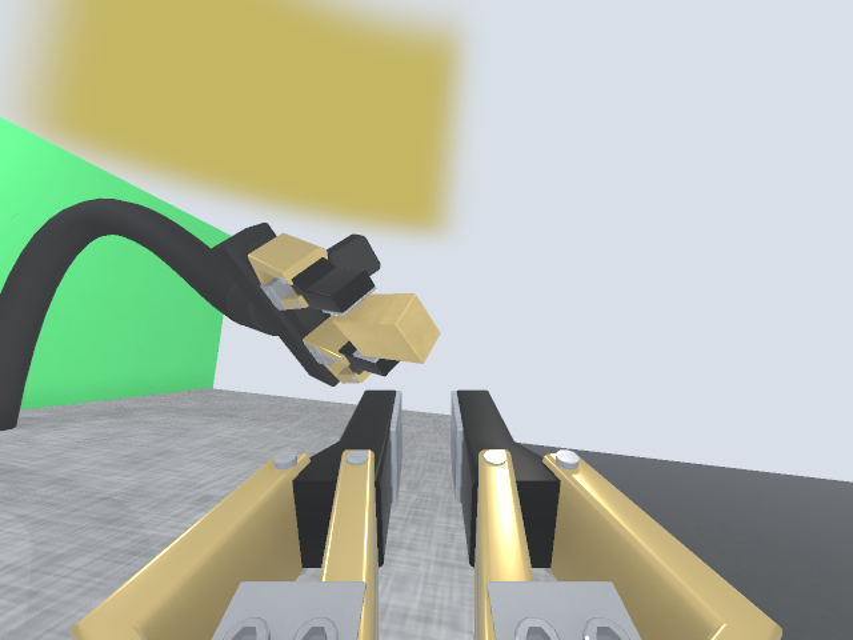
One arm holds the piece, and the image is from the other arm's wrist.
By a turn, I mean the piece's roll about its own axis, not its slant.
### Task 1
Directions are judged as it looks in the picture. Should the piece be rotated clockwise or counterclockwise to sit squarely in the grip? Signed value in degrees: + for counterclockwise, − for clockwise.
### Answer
-8.4

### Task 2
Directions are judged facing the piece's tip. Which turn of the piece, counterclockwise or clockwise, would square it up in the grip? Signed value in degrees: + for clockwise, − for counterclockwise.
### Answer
8.4

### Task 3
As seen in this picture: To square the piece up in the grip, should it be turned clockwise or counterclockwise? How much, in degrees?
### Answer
clockwise, 8.4 degrees

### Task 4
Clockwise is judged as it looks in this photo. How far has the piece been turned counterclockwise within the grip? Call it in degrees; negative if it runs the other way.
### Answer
8.4
